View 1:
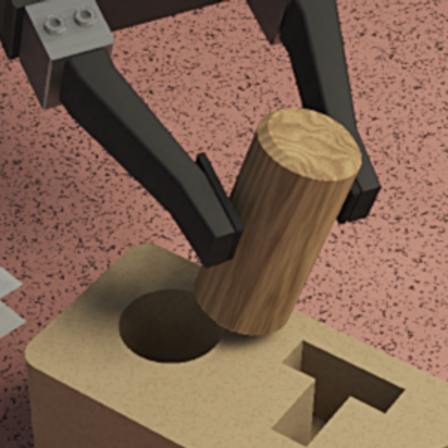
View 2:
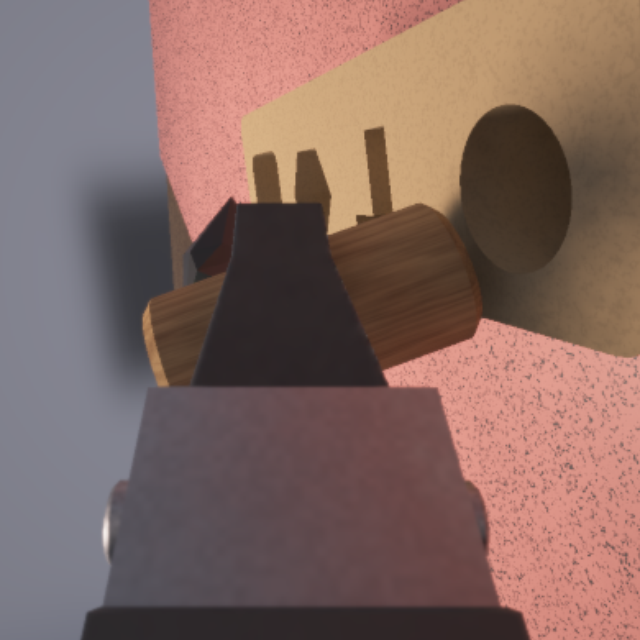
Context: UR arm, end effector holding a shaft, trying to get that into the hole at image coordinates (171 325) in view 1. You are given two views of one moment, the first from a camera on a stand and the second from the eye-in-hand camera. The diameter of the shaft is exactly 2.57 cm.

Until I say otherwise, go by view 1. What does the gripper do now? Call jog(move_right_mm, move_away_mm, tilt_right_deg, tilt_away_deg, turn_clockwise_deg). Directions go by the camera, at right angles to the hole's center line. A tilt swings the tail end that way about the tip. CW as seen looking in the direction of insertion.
jog(-17.3, -3.9, -17, -3, 0)
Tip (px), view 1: [239, 304]
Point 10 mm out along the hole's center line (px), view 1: [170, 297]
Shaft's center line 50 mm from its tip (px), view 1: [306, 151]
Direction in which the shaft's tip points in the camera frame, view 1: [-0.26, 0.68, 0.69]
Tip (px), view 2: [452, 267]
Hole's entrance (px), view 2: [508, 190]
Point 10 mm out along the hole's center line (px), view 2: [454, 199]
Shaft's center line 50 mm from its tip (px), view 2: [187, 362]
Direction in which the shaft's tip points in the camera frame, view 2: [0.94, -0.34, 0.03]
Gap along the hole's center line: 3.8 mm
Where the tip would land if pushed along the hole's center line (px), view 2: [470, 263]
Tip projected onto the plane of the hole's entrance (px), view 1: [239, 315]
